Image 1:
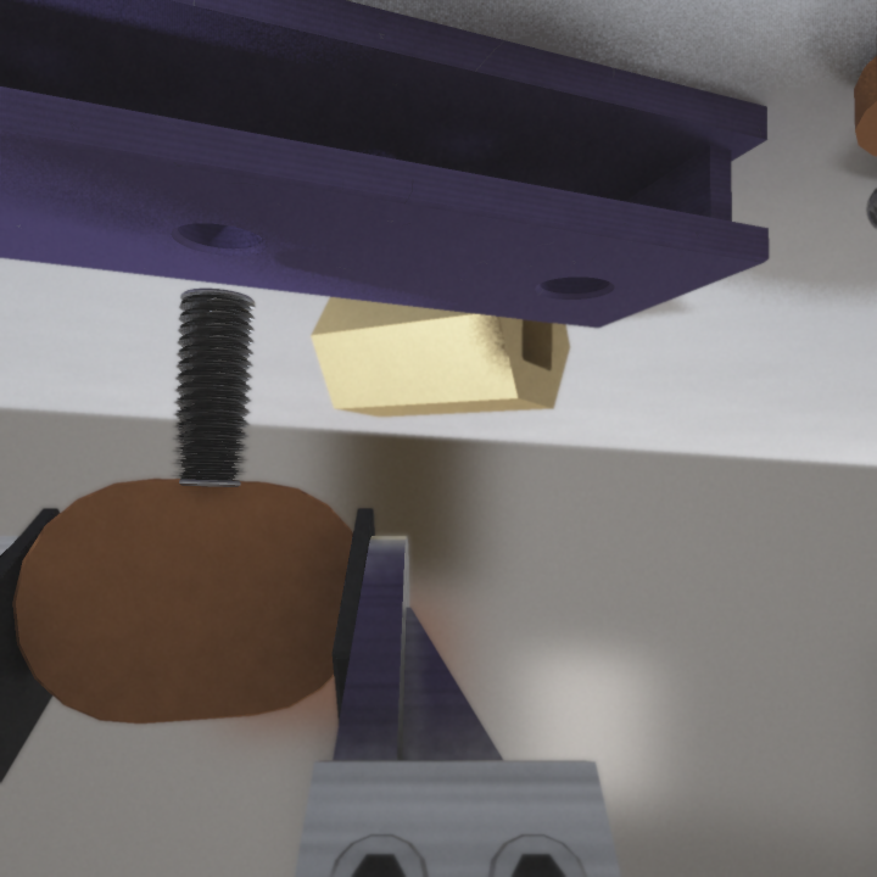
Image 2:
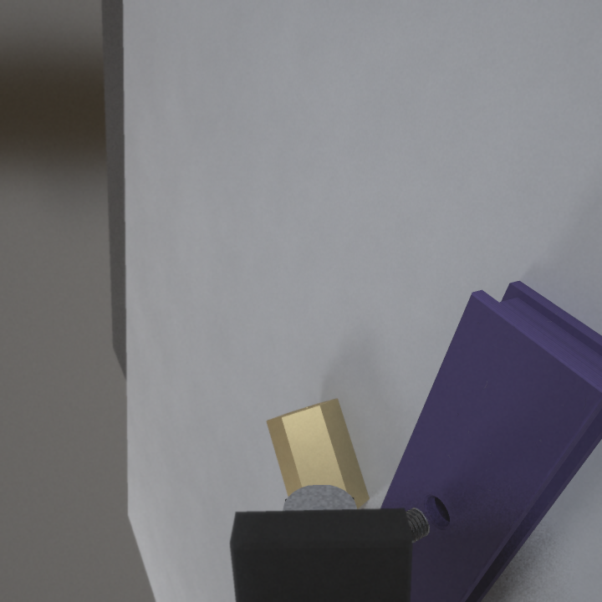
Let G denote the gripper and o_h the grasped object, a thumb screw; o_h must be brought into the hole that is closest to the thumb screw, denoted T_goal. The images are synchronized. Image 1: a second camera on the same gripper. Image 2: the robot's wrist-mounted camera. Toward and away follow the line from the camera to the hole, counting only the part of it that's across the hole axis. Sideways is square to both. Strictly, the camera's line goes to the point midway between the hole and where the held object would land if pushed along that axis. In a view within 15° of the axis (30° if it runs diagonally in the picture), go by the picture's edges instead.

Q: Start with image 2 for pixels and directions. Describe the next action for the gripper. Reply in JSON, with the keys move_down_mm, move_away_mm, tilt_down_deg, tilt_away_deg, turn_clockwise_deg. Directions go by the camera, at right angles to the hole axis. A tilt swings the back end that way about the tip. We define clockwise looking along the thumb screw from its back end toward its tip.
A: {"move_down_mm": -0.1, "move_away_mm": -0.1, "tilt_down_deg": 0, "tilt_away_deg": 0, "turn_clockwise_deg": 0}
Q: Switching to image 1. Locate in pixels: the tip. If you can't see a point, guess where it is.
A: (218, 297)
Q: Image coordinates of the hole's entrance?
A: (220, 240)
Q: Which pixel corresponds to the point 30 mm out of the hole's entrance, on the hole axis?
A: (205, 519)
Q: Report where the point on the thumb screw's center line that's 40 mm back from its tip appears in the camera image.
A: (199, 679)
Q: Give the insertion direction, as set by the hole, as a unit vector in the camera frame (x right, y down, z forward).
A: [0.03, -1.00, 0.09]
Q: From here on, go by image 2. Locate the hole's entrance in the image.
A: (436, 512)
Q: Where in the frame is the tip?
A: (420, 521)
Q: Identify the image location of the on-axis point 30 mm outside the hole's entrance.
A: (352, 557)
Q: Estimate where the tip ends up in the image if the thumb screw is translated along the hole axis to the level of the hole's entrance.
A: (436, 512)
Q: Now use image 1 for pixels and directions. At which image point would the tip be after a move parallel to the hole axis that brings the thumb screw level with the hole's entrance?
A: (221, 240)
